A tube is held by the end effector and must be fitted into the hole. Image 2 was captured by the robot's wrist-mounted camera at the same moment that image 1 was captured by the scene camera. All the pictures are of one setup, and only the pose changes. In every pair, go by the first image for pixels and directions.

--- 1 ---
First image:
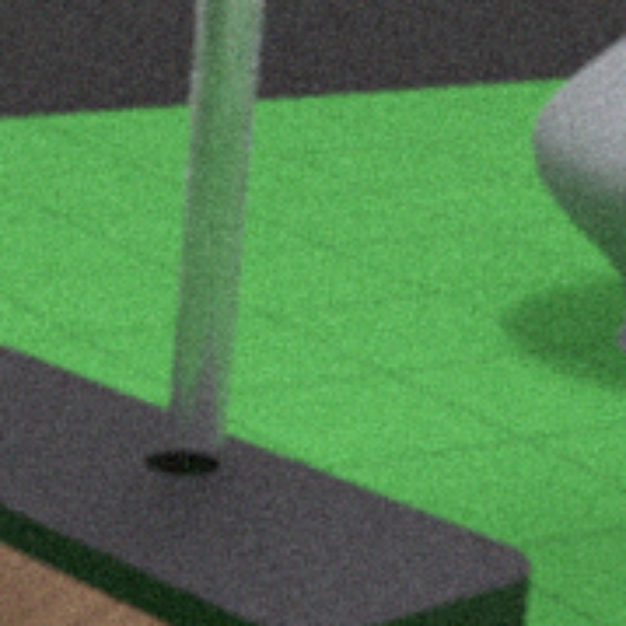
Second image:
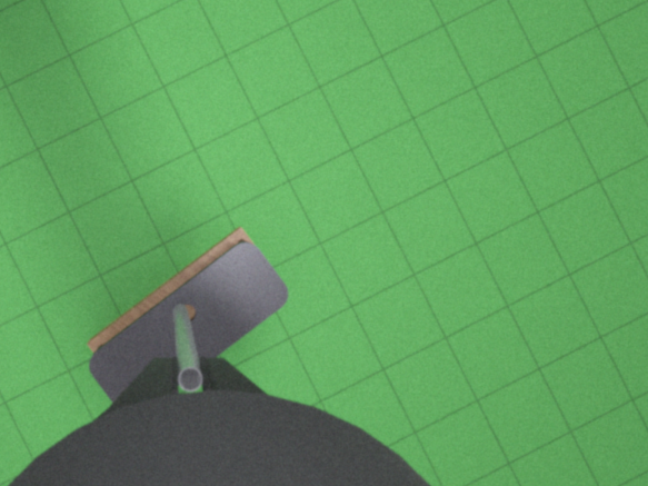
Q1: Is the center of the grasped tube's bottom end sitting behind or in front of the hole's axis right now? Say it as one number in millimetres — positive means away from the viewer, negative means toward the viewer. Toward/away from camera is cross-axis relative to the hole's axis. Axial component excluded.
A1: 3.6
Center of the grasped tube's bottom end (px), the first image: [196, 438]
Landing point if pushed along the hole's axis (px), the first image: [195, 454]
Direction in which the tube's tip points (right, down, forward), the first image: [-0.07, 0.92, 0.40]

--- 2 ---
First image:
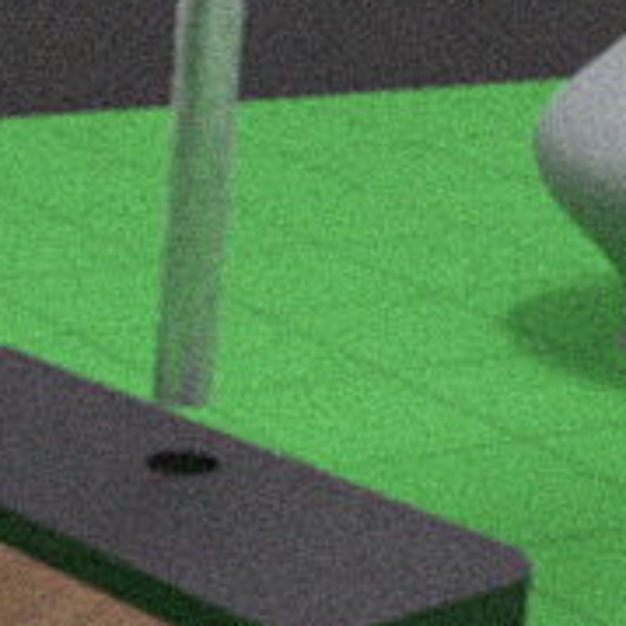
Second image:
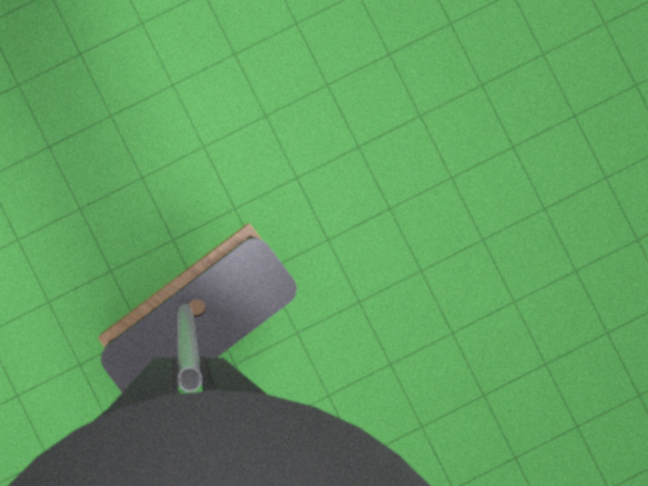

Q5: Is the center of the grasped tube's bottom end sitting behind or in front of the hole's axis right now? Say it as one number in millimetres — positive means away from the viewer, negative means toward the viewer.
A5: 6.6
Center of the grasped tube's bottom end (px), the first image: [181, 400]
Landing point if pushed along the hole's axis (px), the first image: [179, 446]
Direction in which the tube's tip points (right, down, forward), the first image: [-0.07, 0.92, 0.38]
